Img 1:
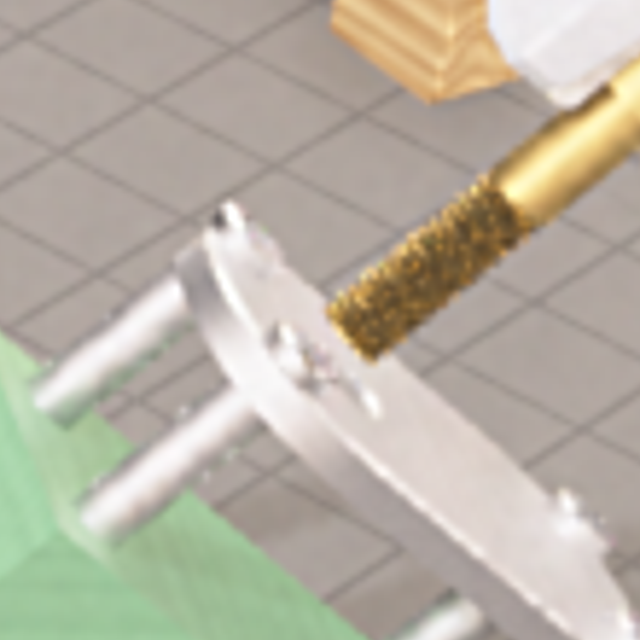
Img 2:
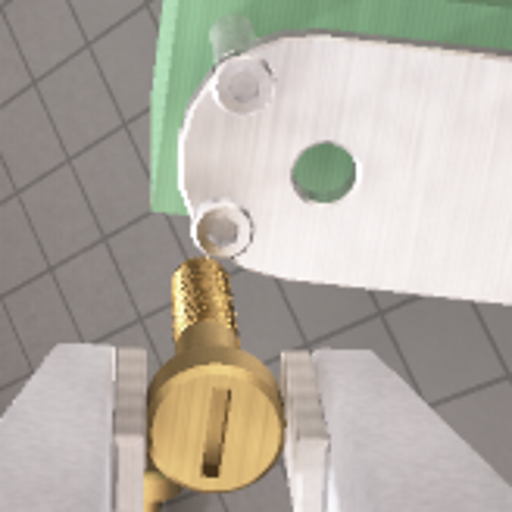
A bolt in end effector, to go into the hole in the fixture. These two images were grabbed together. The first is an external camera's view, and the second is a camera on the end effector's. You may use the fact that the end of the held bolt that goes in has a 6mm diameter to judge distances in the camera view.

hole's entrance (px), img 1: (349, 382)
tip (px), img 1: (348, 337)
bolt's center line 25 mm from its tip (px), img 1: (611, 120)
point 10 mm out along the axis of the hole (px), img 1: (451, 300)
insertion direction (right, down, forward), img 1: [-0.68, 0.63, 0.36]
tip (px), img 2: (200, 283)
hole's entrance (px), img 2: (325, 174)
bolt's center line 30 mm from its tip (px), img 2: (214, 423)
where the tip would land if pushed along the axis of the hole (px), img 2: (198, 261)
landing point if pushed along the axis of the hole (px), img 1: (290, 384)

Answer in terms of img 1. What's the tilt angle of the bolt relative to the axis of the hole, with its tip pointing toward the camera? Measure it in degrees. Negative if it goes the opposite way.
1

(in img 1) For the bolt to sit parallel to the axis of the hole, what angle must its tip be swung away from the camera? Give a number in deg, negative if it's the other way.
1

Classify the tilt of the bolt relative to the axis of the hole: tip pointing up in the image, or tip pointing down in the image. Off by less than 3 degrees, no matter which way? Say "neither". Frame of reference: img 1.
neither

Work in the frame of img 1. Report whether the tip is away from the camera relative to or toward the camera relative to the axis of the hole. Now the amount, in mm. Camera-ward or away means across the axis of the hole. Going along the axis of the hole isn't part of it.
toward, 15.7 mm

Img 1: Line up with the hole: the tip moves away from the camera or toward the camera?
away
